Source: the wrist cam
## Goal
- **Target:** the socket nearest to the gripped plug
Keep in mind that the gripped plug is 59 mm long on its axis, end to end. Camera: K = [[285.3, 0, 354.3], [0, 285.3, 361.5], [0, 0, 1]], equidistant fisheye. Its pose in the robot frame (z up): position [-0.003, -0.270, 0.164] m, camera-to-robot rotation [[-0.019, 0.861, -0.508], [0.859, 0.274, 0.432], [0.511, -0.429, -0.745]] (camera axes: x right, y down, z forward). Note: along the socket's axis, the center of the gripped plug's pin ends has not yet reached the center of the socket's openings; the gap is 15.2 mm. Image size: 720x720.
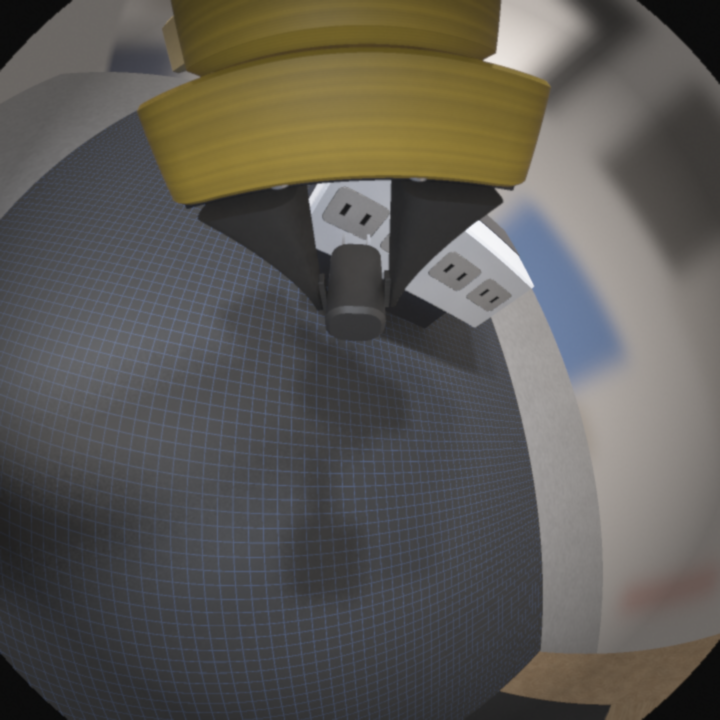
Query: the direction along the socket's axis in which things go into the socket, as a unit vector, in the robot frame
[-1.00, 0.00, 0.00]

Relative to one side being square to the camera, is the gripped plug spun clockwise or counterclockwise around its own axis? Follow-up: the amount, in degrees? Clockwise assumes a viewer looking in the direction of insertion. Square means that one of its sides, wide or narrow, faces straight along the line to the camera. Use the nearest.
clockwise, 3°

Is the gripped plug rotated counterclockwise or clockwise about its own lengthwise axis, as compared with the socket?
counterclockwise

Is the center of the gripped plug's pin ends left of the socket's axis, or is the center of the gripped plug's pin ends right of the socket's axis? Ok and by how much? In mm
right, 0.6 mm

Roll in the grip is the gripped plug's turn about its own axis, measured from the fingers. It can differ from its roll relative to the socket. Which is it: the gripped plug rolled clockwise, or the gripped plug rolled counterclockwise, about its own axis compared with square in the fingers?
clockwise

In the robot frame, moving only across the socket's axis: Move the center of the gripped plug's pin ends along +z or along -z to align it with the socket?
+z

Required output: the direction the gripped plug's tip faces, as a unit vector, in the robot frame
[-1.00, -0.02, 0.01]

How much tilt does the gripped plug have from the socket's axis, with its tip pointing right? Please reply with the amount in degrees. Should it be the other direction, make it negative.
-1

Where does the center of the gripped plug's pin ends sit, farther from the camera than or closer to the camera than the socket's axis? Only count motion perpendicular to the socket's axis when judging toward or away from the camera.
farther

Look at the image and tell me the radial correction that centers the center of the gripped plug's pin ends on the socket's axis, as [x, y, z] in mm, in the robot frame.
[0.0, -3.4, 4.7]

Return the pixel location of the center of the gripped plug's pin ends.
(355, 238)

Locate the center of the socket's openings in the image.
(355, 214)

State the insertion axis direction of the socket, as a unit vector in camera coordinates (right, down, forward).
[0.02, -0.86, 0.51]

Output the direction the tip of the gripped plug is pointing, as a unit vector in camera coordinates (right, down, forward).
[0.01, -0.87, 0.49]

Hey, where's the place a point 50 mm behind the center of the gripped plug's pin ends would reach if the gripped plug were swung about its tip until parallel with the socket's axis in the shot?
(353, 309)

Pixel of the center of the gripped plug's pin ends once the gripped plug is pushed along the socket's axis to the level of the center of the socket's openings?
(356, 223)

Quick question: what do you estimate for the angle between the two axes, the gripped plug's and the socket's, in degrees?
1°
